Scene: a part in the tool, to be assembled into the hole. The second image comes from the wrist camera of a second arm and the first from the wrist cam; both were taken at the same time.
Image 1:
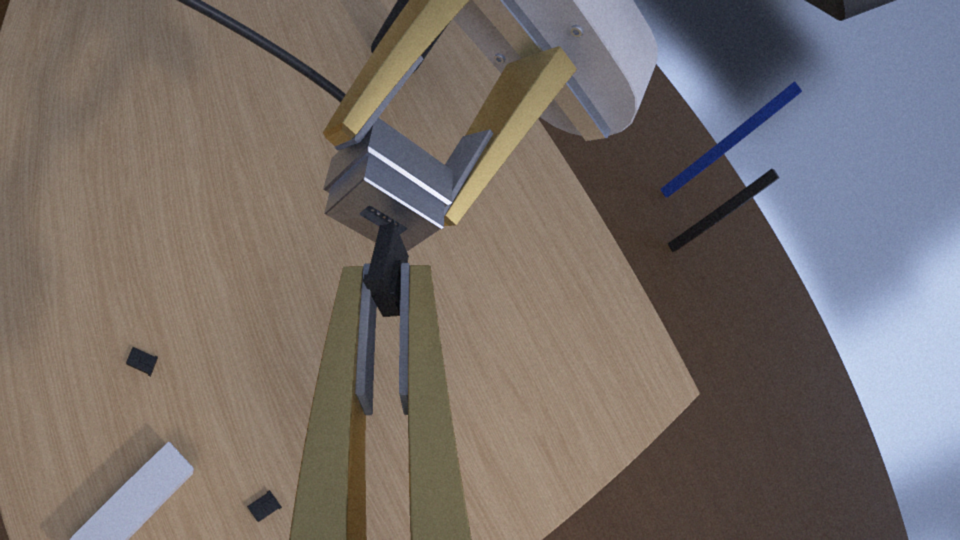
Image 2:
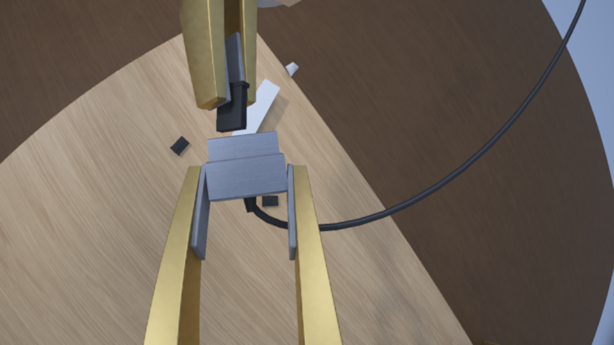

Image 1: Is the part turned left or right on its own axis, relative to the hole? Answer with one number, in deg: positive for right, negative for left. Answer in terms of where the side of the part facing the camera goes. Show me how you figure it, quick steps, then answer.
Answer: Across its tip, its midline runs from [386, 241] to [402, 239]
Matched to the hole, that would run from [389, 244] to [400, 236]
So it's rolled about 33° right
So: 33

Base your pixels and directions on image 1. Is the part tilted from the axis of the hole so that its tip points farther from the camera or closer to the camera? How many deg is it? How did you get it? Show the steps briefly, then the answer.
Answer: If it were straight, the part would be seen about 51° from end-on
It's seen about 47° from end-on
Its tail end leans 51 - 47 = 4° closer to the camera, so its tip points farther from the camera
So: Farther, 4°

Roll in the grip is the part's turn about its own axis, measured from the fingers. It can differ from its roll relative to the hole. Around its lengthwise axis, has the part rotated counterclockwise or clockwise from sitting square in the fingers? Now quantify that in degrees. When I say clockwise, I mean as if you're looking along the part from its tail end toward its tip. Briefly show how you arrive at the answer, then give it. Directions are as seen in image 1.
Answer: Across its tip, its midline runs from [386, 241] to [402, 239]
Square in the fingers, that would run from [386, 240] to [402, 241]
So it's rolled about 14° counterclockwise
So: Counterclockwise, 14°

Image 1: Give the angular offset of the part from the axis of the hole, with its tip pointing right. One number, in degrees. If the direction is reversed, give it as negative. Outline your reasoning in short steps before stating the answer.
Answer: Tip at [394, 240]
10 mm back along its center line: [388, 268]
If it were straight, that would be at [391, 271]
The difference has a component of 3.0 px left
At about 3.89 px/mm, that's 3.0 / 3.89 = 0.8 mm
Its tail end leans asin(0.8 / 10) = 5° that way, so its tip points right
So: 5

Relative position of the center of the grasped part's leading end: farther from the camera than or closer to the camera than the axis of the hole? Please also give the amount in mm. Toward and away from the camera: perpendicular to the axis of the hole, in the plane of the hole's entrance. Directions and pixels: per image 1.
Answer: Farther, 2.4 mm

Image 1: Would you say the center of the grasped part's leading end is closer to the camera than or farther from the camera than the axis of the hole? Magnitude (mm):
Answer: Farther, 2.4 mm

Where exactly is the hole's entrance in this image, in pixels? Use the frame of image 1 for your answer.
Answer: [383, 221]

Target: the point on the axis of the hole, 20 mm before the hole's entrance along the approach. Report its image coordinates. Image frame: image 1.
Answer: [375, 282]

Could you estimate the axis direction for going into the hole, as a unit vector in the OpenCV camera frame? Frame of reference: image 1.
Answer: [-0.03, -0.82, 0.58]

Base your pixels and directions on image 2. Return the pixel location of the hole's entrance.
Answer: [242, 139]

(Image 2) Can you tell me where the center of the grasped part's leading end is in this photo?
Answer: [231, 130]

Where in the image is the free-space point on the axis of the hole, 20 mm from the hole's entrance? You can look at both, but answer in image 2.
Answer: [238, 93]

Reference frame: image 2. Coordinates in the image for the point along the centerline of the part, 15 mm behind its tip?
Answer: [231, 95]

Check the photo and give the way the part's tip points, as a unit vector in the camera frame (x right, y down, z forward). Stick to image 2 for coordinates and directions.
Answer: [0.03, 1.00, -0.06]

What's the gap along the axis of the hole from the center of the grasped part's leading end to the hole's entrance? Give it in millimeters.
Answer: 4.3 mm

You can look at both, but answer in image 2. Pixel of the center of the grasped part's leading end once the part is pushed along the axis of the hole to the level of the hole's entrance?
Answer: [232, 140]

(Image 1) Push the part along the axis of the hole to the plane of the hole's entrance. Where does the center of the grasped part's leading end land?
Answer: [396, 228]

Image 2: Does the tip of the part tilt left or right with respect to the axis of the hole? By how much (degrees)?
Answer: Left, 6°
